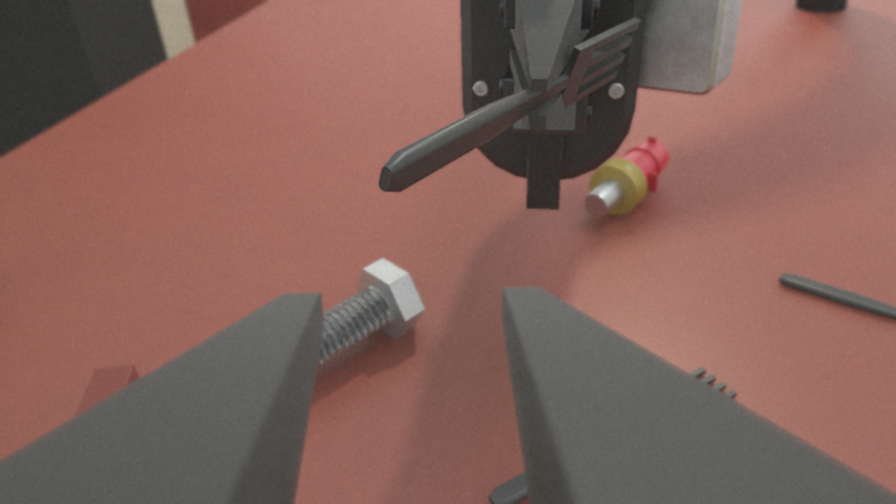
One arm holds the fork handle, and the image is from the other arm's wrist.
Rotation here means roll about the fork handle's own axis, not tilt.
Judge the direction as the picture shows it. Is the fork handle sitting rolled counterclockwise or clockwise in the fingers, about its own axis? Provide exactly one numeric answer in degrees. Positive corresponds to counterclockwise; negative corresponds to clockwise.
-20

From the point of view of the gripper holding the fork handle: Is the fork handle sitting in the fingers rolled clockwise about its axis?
no
